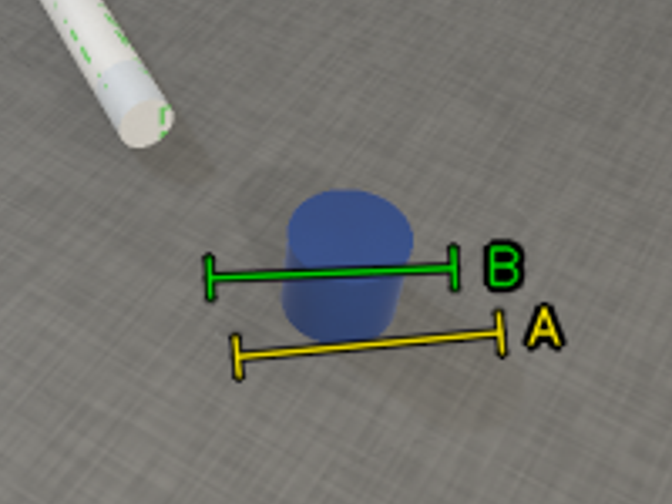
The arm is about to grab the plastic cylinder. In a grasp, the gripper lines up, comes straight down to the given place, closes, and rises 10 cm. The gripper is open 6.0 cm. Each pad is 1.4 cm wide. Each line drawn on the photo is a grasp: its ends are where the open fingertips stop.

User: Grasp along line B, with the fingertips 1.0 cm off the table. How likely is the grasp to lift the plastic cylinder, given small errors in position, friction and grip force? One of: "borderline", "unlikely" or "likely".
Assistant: likely
